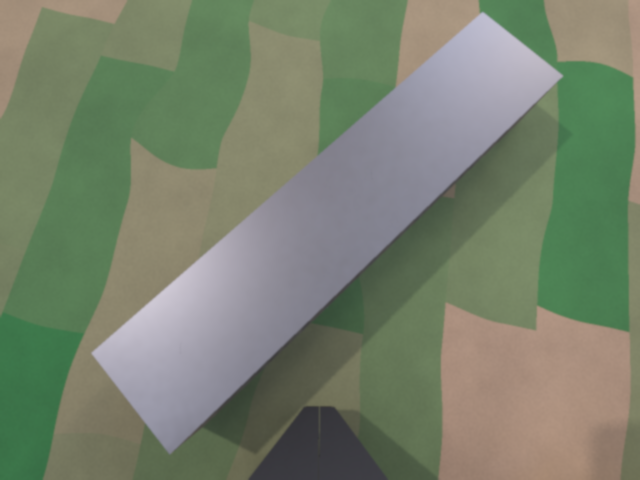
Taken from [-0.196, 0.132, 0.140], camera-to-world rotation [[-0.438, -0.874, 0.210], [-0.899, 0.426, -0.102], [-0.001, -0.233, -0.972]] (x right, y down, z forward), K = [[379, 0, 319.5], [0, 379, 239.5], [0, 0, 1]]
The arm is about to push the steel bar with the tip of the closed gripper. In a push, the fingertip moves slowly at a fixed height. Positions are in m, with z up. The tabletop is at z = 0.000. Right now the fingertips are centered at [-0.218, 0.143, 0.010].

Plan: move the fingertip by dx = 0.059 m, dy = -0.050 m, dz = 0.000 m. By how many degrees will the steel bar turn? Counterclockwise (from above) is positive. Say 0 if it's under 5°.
0
